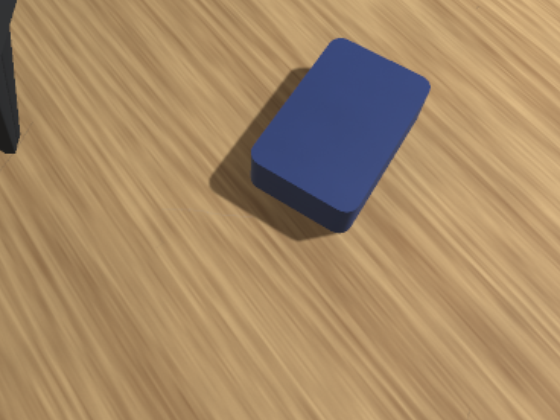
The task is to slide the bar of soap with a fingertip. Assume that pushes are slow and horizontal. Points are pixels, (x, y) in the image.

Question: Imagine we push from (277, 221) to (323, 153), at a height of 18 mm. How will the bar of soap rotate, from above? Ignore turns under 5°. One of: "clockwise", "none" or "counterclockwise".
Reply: none
